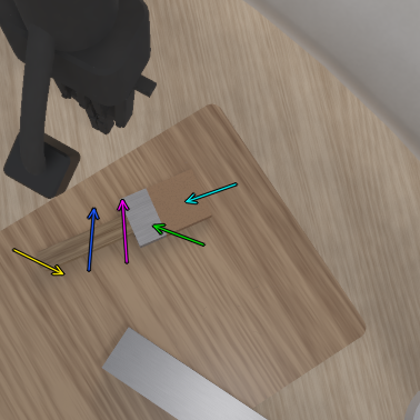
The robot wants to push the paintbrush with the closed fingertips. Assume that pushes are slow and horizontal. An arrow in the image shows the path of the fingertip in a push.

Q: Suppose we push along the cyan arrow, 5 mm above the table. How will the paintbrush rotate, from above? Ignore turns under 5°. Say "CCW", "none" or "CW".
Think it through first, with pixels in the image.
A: The push goes from (235, 184) to (186, 201).
In the image, it goes mostly left.
The center of mass is at (135, 221).
The push's line passes through the center of mass.
Pushing left, through the center of mass, slides it with almost no turn.
Answer: none
